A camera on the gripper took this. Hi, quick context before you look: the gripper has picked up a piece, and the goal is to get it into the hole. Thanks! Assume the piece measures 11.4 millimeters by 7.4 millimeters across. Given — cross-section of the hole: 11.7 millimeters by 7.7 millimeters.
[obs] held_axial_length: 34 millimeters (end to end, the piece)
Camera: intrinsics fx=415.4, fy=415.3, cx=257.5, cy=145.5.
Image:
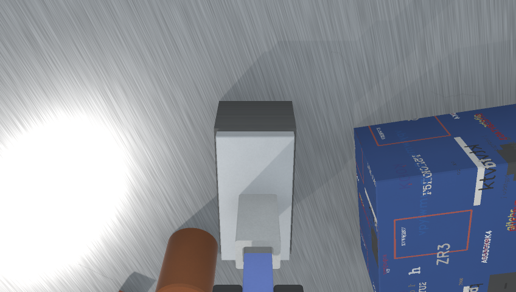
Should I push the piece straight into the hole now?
Yes. It's lined up and straight, so guide it straight in.
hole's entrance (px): (257, 255)
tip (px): (258, 260)
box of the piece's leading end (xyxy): [243, 253, 272, 267]
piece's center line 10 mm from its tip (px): (258, 277)
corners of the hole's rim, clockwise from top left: (243, 247), (272, 247), (271, 262), (244, 262)
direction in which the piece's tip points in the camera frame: [0.00, -0.43, 0.91]
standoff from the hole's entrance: 3.2 mm
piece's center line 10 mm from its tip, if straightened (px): (258, 277)
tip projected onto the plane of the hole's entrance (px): (258, 255)
